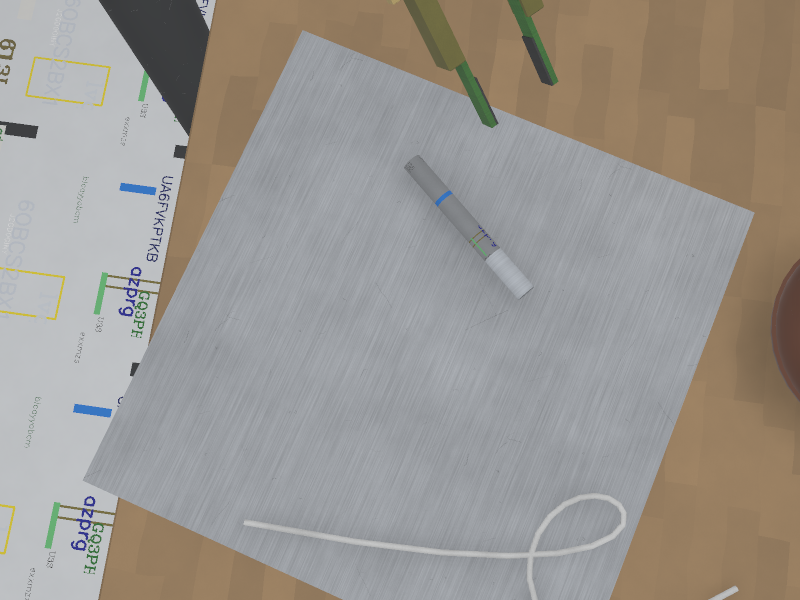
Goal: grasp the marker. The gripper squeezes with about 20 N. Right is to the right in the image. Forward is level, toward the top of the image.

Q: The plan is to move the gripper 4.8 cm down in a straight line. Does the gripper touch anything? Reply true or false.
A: true
